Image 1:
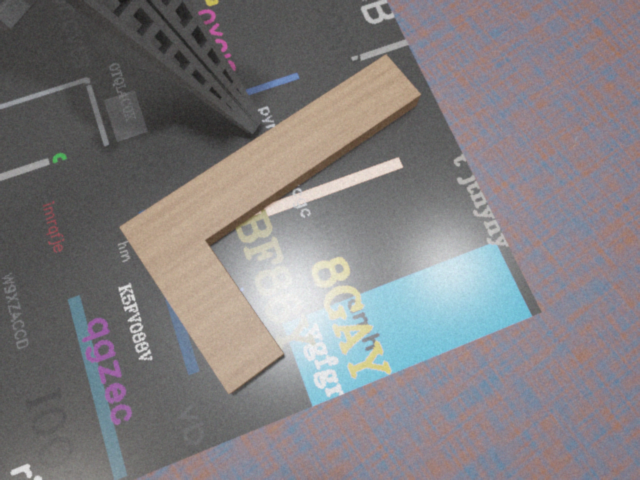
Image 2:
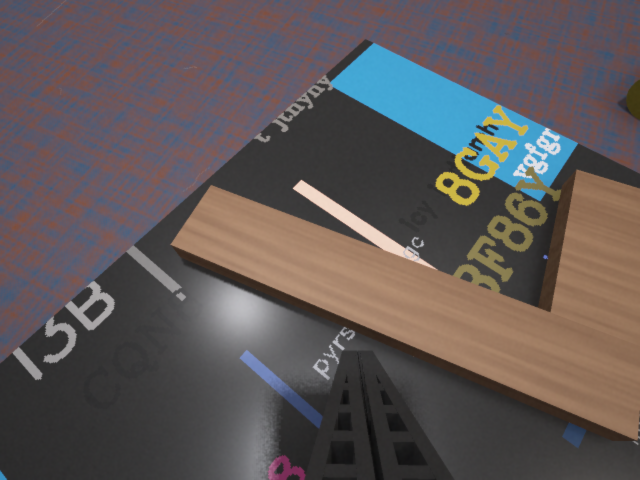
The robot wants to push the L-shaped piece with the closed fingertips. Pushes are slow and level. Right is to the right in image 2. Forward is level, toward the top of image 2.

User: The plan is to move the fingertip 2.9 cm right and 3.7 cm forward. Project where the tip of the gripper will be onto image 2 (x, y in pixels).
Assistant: (429, 256)

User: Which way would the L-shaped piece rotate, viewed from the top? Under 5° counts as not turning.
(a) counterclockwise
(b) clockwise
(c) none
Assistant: b

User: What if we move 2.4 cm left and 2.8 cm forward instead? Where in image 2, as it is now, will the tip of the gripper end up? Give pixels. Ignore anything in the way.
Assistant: (288, 280)
